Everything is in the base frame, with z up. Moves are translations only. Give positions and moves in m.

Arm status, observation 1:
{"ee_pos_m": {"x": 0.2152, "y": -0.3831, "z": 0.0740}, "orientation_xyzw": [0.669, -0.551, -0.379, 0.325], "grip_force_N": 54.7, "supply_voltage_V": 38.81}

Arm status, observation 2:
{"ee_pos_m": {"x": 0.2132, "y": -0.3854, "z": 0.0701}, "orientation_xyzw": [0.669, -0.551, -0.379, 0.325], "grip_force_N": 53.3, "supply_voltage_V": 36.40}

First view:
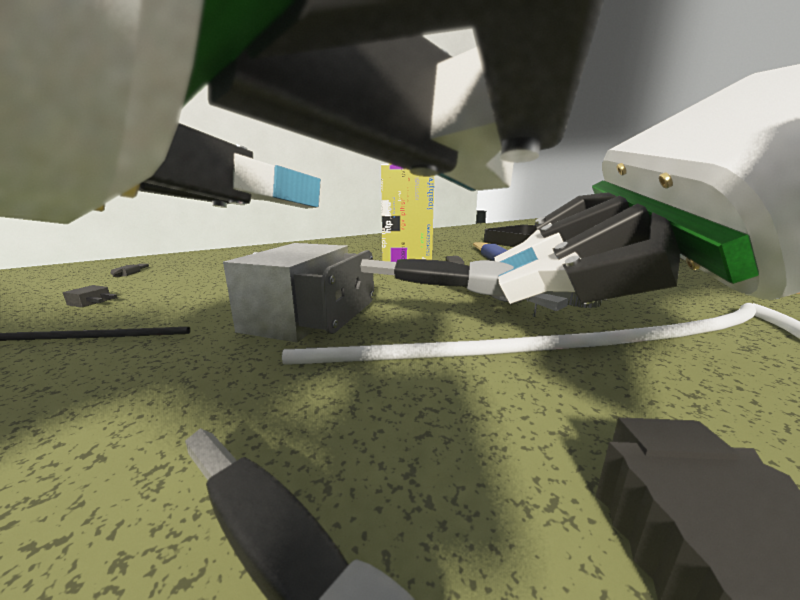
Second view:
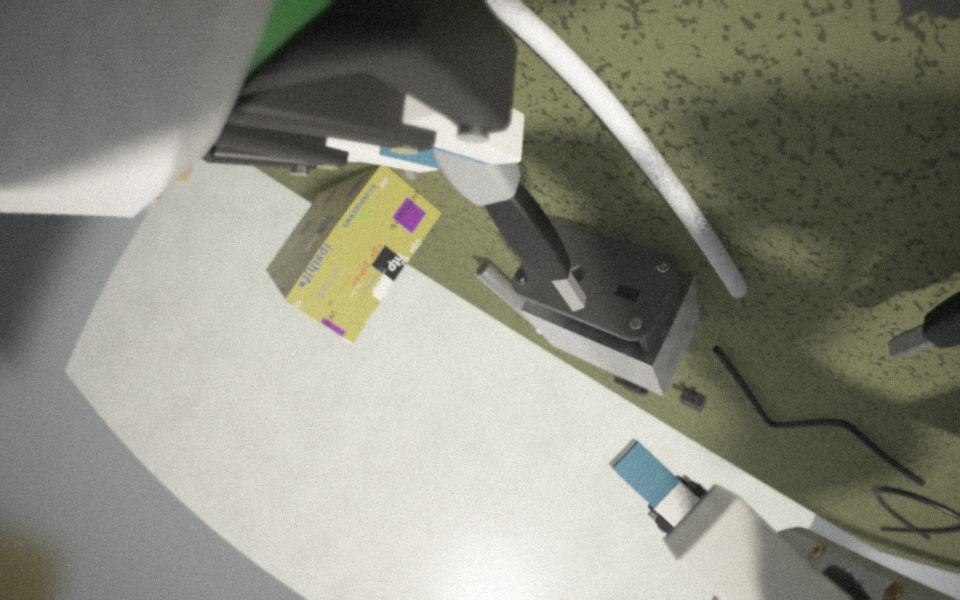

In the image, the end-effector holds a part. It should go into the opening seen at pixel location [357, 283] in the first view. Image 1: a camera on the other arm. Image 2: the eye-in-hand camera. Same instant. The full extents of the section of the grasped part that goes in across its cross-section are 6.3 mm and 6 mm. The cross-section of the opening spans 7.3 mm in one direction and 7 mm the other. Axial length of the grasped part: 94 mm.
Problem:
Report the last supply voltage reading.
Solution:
36.40 V
